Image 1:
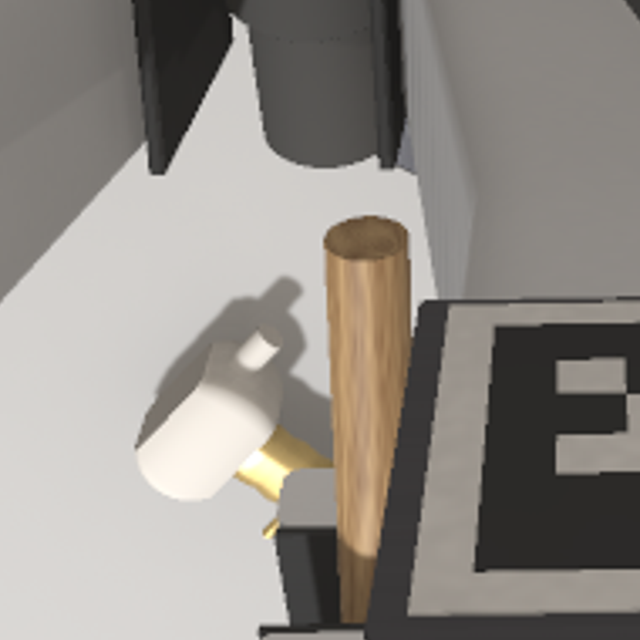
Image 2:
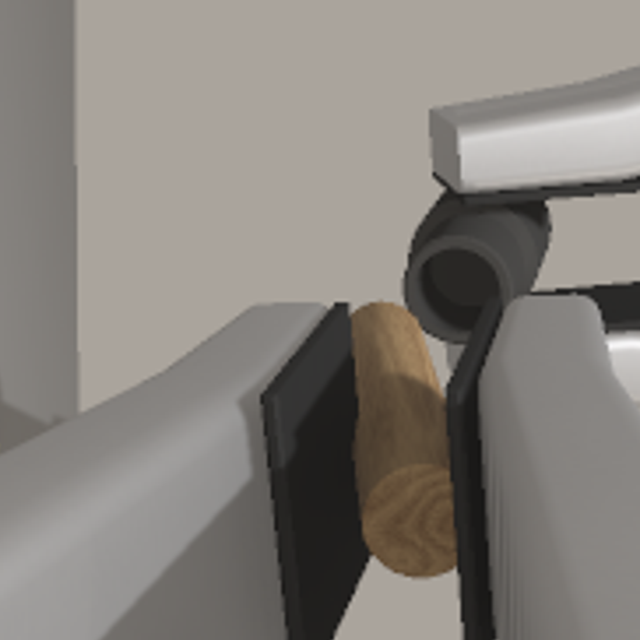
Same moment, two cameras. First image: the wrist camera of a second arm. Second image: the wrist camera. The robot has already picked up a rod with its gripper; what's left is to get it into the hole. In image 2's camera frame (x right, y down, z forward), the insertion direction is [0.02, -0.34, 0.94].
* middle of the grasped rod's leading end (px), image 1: [366, 238]
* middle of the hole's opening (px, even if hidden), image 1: [333, 125]
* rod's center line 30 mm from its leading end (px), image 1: [375, 488]
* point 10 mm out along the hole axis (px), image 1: [343, 209]
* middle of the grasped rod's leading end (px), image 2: [382, 342]
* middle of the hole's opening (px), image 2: [457, 291]
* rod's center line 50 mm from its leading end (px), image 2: [412, 476]
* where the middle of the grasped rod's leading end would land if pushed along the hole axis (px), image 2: [408, 300]
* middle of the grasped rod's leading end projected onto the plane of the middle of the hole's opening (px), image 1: [349, 87]
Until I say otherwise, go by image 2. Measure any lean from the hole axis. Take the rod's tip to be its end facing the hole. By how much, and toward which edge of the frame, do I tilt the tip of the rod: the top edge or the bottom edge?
2° toward the top edge
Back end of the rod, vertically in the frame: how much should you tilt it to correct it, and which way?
2°, down
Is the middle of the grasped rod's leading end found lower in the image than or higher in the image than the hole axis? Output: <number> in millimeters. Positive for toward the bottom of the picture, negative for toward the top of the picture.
+1.1
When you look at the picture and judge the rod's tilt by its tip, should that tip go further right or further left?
The tip should go further right.
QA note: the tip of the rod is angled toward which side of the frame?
Left
